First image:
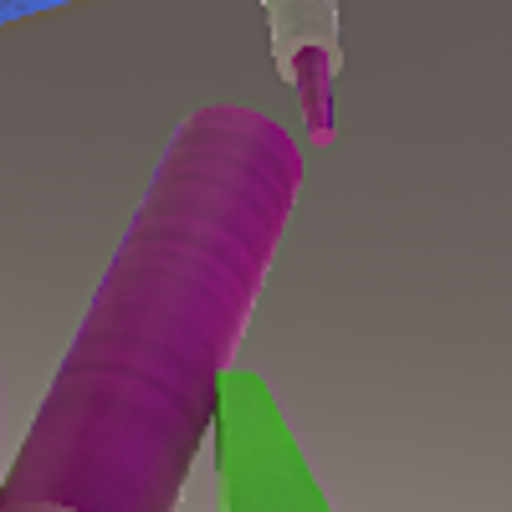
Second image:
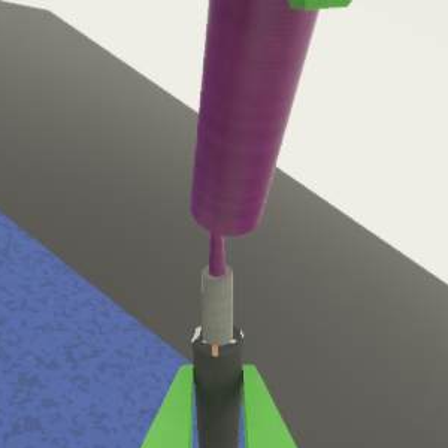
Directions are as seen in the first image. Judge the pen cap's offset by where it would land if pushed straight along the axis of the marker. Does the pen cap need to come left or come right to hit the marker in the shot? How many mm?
Right, 6.6 mm

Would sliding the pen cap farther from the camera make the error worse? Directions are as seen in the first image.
No

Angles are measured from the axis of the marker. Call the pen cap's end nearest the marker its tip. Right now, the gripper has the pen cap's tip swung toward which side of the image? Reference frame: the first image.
Right

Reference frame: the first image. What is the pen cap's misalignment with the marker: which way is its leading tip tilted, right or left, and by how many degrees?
Right, 19 degrees
